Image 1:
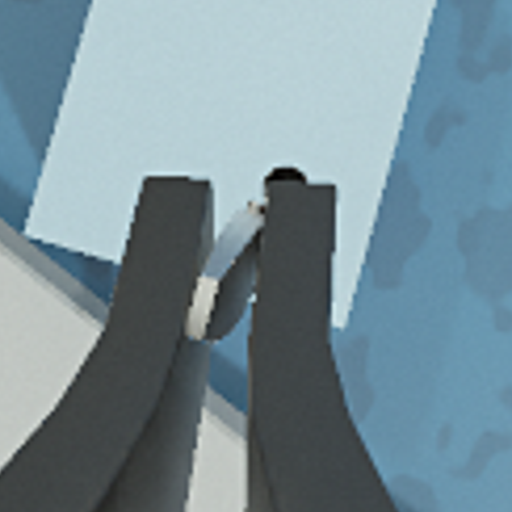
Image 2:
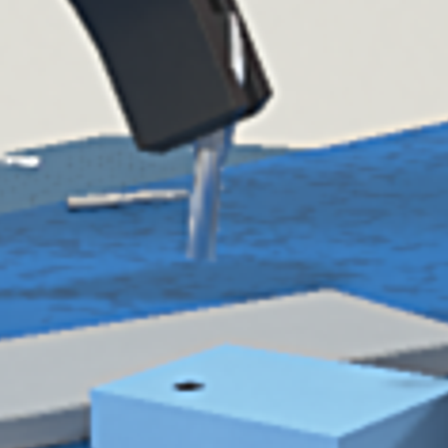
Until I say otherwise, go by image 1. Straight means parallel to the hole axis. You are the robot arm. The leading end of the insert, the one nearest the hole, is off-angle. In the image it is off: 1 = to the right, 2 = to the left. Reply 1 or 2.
1
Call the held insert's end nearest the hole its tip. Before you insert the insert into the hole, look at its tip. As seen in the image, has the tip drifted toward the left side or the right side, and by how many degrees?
The right side, 5 degrees
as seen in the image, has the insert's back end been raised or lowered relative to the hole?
it's been raised.
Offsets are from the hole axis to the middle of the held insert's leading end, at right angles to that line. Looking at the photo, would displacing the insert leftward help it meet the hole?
Yes
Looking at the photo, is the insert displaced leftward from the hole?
No
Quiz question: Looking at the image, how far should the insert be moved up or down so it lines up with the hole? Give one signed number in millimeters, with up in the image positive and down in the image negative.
-3.4 mm
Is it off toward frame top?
Yes
